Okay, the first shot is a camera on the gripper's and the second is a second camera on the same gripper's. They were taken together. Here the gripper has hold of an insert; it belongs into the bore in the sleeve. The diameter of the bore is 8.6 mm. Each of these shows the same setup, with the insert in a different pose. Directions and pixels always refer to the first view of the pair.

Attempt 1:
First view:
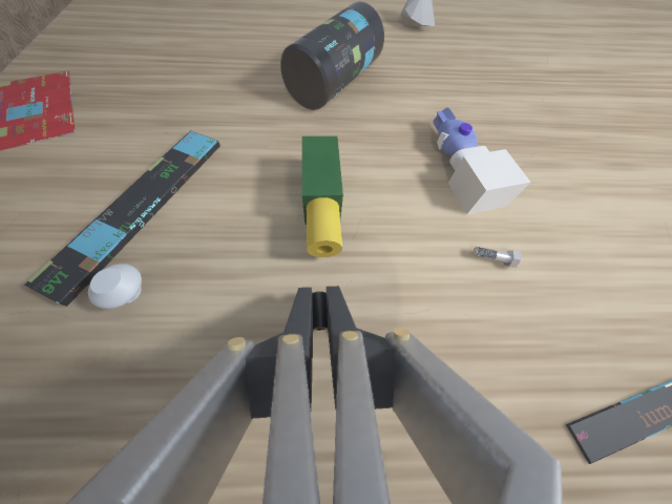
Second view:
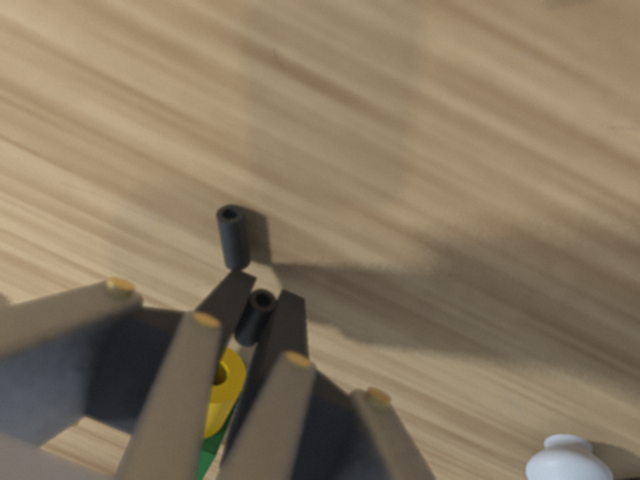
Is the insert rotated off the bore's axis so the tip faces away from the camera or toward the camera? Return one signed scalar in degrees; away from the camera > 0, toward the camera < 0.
0
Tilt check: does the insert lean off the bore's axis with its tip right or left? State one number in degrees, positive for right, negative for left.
0
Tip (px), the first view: (319, 293)
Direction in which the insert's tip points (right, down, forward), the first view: [-0.06, -0.88, 0.46]

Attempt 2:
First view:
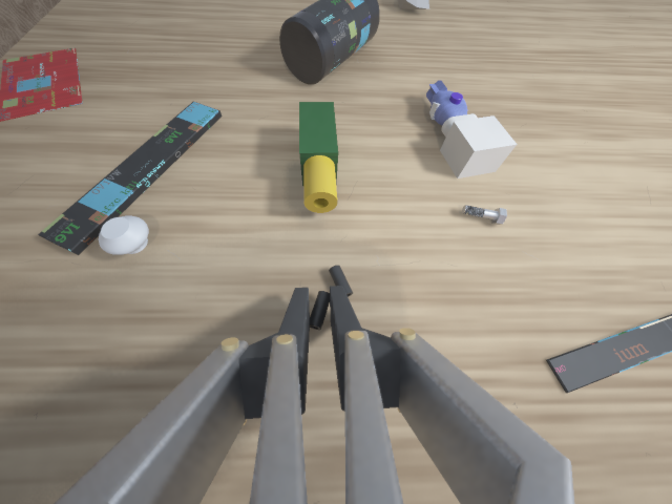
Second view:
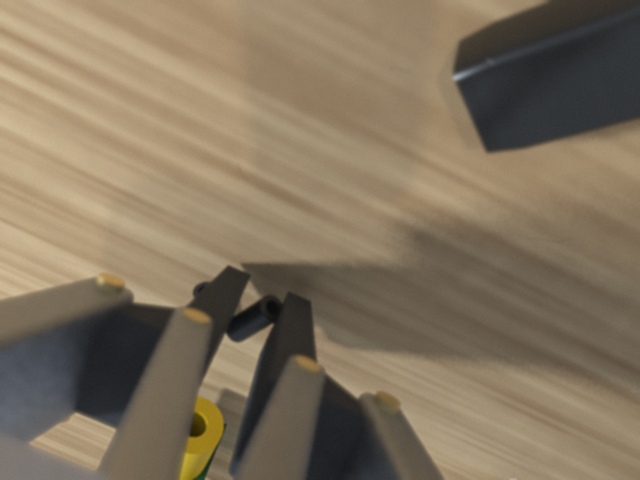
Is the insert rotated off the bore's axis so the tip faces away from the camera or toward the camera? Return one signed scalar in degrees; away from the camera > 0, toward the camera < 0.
2
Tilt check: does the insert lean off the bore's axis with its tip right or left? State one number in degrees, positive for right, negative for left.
19
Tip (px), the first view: (325, 293)
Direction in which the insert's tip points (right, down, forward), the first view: [0.27, -0.83, 0.48]

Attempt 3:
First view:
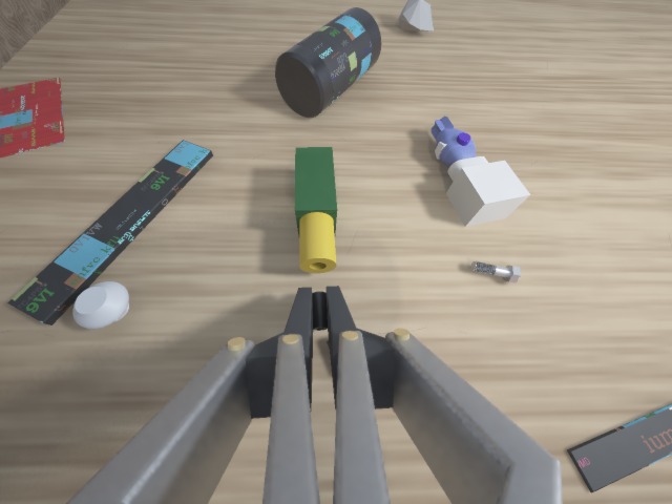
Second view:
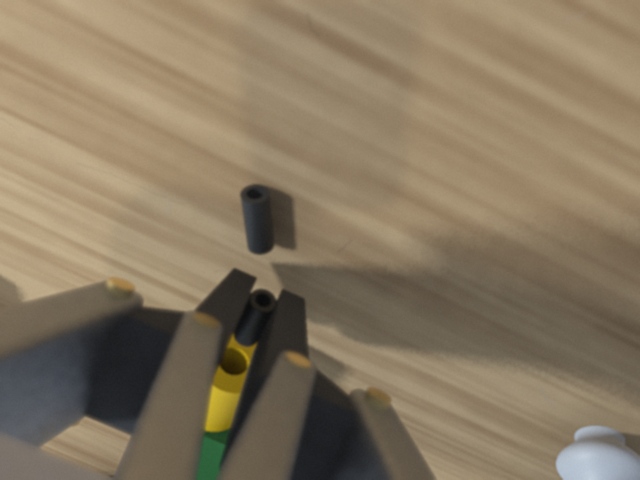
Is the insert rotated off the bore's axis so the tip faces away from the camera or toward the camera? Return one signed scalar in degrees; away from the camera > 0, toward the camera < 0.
0
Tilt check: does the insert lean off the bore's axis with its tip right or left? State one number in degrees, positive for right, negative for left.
0
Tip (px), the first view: (319, 293)
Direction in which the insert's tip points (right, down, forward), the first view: [-0.06, -0.88, 0.46]

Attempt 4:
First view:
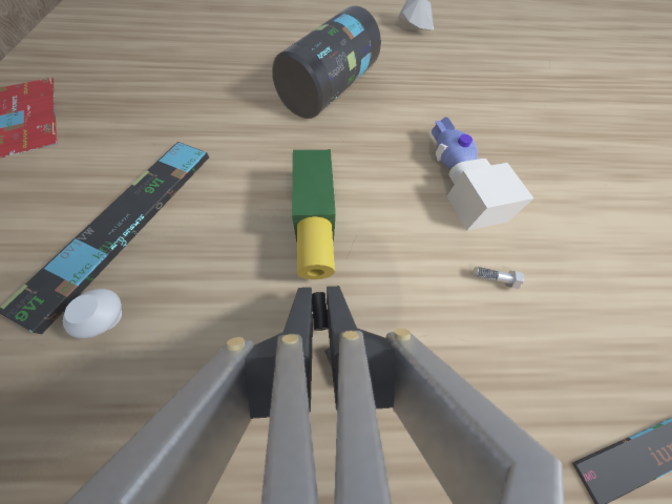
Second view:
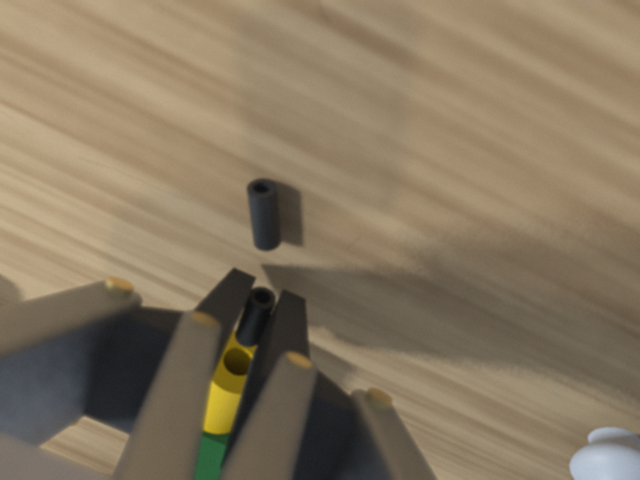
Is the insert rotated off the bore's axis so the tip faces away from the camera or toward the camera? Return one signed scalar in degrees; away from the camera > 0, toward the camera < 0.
-3
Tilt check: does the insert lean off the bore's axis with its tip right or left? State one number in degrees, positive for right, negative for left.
-3
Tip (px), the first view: (318, 293)
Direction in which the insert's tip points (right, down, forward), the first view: [-0.11, -0.90, 0.41]

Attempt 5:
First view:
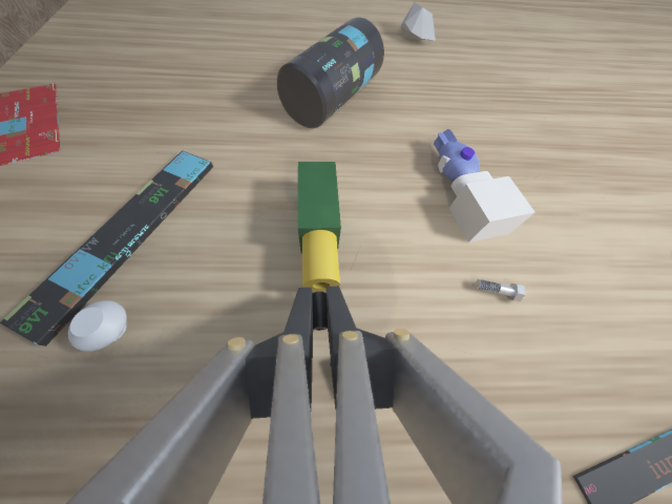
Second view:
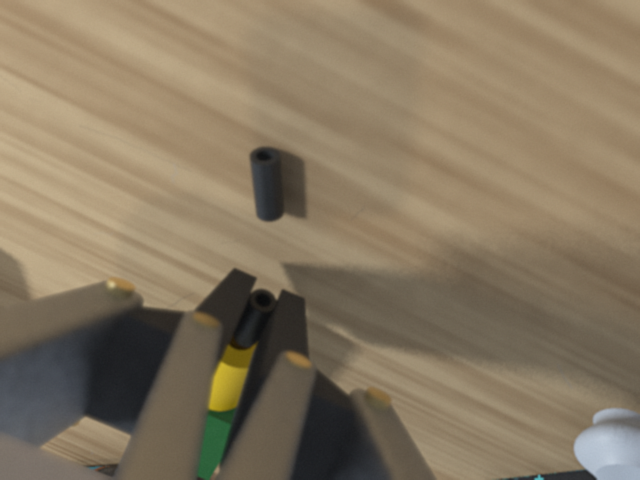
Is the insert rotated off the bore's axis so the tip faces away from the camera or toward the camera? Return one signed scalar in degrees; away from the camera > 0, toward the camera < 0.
0
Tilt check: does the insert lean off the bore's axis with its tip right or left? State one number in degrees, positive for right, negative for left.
0
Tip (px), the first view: (319, 293)
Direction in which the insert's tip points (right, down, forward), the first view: [-0.06, -0.88, 0.46]

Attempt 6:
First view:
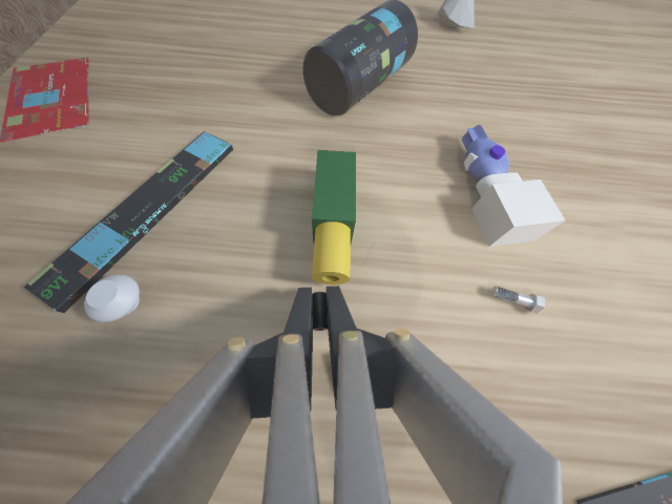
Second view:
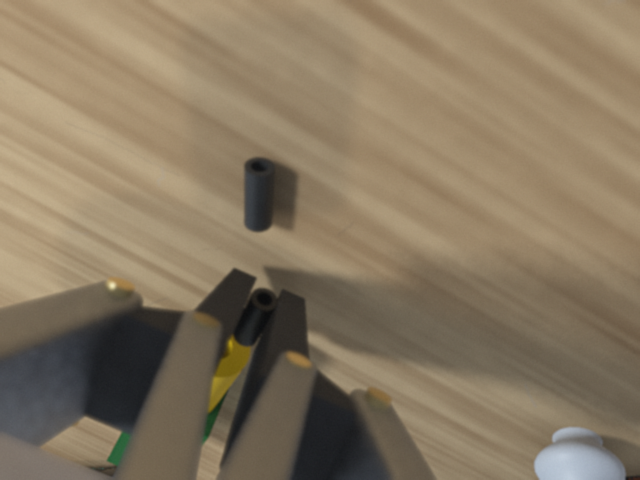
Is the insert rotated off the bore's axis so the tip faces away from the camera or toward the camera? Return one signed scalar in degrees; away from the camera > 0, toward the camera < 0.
0
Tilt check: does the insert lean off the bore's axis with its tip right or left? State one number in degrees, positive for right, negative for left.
-4
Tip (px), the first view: (319, 293)
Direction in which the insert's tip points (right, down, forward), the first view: [-0.04, -0.90, 0.43]
